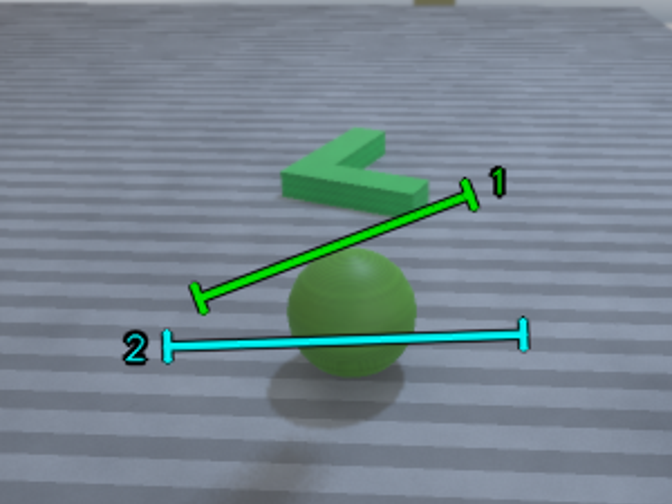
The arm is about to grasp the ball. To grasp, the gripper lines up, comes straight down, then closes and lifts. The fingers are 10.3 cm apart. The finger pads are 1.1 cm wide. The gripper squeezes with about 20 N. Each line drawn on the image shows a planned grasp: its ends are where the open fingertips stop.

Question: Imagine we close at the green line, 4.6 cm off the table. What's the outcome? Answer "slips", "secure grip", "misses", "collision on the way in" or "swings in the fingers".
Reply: misses
